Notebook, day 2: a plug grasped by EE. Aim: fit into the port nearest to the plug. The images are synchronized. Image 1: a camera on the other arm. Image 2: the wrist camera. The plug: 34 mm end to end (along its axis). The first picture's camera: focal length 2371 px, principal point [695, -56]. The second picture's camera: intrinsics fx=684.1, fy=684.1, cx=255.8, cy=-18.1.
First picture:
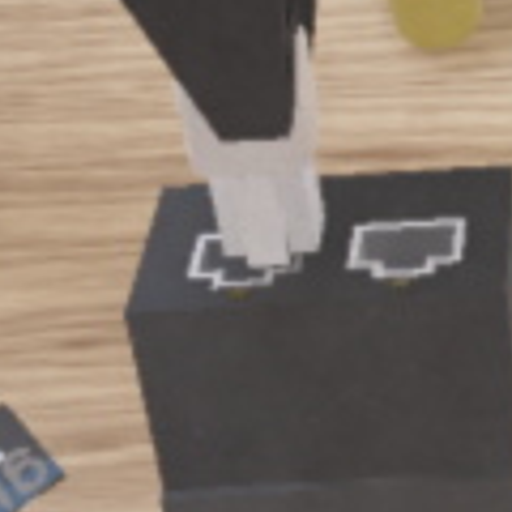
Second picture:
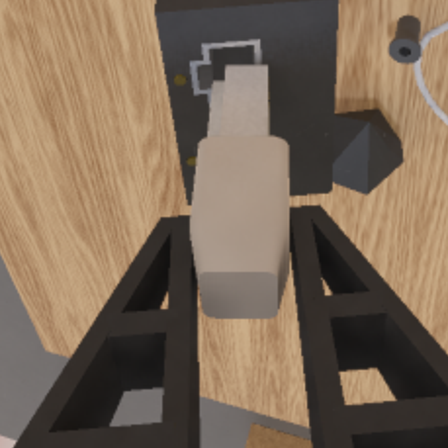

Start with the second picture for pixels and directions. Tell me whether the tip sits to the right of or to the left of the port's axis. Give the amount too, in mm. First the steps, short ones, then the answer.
Tip at [248, 90], port at [233, 74]
Gap along the axis ≈ 0.7 mm
Pushed straight in, it lands at [247, 87]
Its miss has a component of 13.1 px to the right
Scale that way ≈ 6.25 px/mm
Offset = 13.1 / 6.25 = 2.1 mm
Final answer: Right, 2.1 mm
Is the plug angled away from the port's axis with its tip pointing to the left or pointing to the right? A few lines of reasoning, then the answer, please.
Tip at [248, 90]
30 mm back along its center line: [240, 265]
If it were straight, that would be at [263, 262]
The difference has a component of 23.4 px to the left
At about 7.95 px/mm, that's 23.4 / 7.95 = 2.9 mm
Its back end leans asin(2.9 / 30) = 6° that way, so its tip points to the right
Final answer: Right
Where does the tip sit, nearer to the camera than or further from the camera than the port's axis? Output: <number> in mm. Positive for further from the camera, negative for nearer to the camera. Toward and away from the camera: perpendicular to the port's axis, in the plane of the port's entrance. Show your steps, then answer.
The second picture: tip at [248, 90], port at [233, 74]
The first picture: tip at [275, 237], port at [249, 253]
Let g be the gap along the axis, d the offset away from the second picture's camera, and s the offset to the right in the second picture
s ≈ 2.1 mm
In the second picture it looks 2.7 mm out along the axis: 0.7 g + 0.72 d - 0.01 s = 2.7
In the first picture it looks 1.3 mm out along the axis: 0.82 g - 0.14 d + 0.55 s = 1.3
Solving: g = 0.7 mm, d = 3.1 mm
Final answer: 3.1
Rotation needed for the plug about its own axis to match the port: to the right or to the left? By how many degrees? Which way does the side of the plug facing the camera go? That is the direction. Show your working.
Across its tip, its midline runs from [220, 90] to [275, 90]
Matched to the port, that would run from [221, 90] to [275, 90]
So it's rolled about 1° to the right
Final answer: Left, 1 degree
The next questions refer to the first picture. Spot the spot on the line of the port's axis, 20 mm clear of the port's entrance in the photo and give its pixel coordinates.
[224, 119]
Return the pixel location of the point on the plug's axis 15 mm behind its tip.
[257, 145]
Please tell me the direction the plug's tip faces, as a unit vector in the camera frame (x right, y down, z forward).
[0.05, 0.83, 0.56]
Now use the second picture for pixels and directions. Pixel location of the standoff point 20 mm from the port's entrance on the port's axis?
[240, 178]
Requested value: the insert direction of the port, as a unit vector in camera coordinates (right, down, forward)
[-0.07, -0.59, 0.80]
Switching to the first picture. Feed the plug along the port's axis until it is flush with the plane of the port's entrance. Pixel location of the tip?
[275, 242]
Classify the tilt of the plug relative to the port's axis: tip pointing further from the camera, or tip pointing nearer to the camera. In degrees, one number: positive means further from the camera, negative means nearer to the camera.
6
